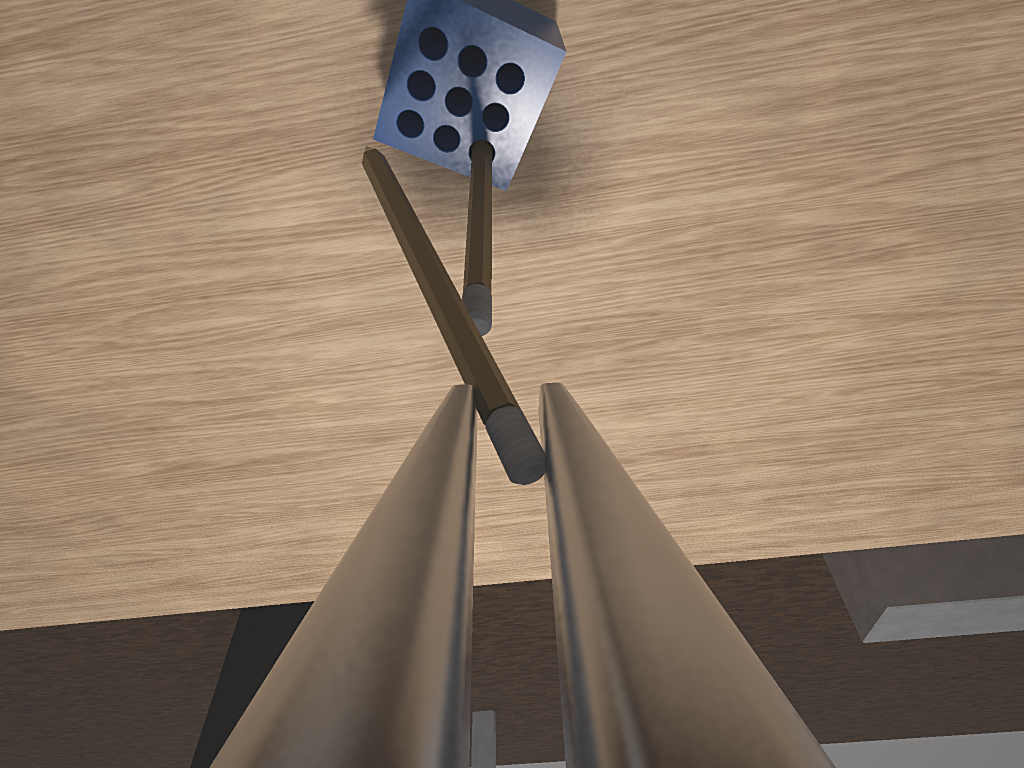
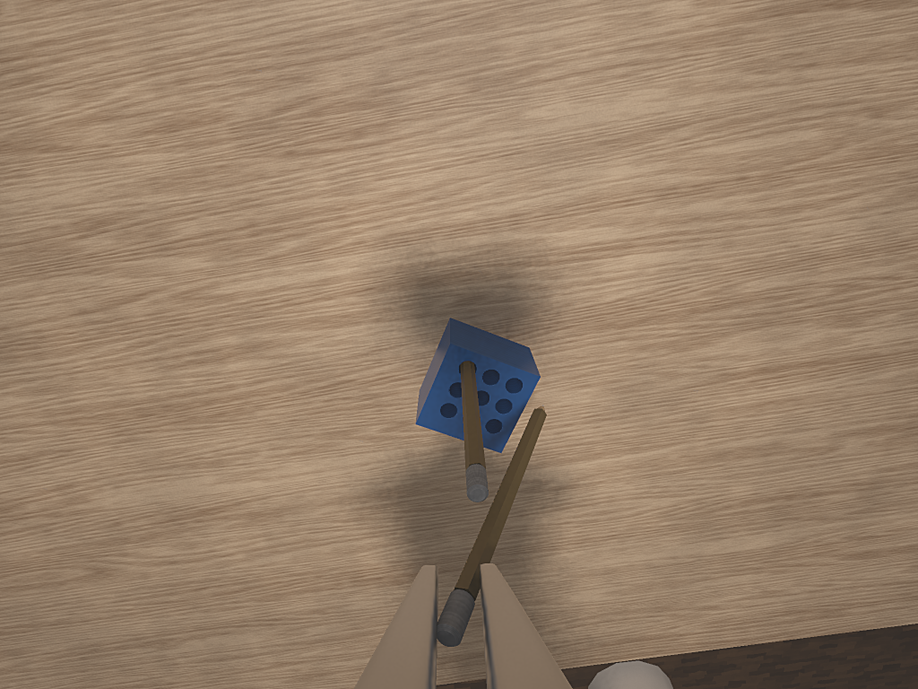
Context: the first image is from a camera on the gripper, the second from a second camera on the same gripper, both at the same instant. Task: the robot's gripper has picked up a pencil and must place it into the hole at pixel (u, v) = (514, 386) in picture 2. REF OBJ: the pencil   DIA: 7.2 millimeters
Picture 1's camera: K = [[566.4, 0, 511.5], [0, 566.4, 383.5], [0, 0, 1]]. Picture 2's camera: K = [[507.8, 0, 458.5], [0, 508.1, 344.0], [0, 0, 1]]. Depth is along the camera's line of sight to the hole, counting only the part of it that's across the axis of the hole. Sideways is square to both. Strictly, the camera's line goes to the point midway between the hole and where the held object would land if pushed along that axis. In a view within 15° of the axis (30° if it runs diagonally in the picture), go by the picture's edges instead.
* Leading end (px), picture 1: (366, 146)
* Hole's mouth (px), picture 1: (410, 124)
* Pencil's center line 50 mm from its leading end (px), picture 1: (406, 226)
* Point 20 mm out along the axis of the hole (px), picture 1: (403, 148)
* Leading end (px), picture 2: (543, 405)
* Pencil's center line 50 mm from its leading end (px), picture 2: (519, 461)
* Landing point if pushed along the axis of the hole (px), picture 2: (536, 386)
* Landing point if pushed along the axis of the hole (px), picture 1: (376, 123)

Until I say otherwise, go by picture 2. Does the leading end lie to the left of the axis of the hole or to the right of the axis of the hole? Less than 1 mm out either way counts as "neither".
Right

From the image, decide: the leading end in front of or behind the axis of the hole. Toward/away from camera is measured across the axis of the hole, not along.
Behind

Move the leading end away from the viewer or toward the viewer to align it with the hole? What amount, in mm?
Toward, 3.8 mm

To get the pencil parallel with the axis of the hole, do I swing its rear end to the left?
No

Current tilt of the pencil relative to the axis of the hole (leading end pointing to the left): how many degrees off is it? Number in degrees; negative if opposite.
-19

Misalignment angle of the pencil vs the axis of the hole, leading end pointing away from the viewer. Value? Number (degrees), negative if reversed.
8

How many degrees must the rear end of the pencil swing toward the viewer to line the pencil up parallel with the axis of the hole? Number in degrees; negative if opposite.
-8

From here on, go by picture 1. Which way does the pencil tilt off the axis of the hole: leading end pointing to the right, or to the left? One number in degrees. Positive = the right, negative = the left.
-19

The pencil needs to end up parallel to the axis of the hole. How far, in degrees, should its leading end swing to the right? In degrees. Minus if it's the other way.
19

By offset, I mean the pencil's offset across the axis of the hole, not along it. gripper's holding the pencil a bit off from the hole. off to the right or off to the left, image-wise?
to the left
